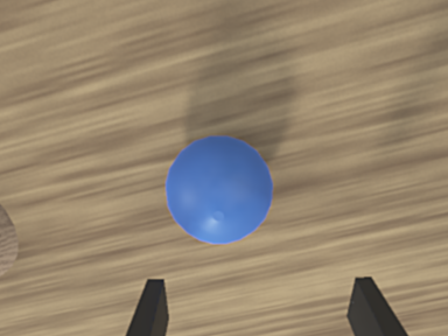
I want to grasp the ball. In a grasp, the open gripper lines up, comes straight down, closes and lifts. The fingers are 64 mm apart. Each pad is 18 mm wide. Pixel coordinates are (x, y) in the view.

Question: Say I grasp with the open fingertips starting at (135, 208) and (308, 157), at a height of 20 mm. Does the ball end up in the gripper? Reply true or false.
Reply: true
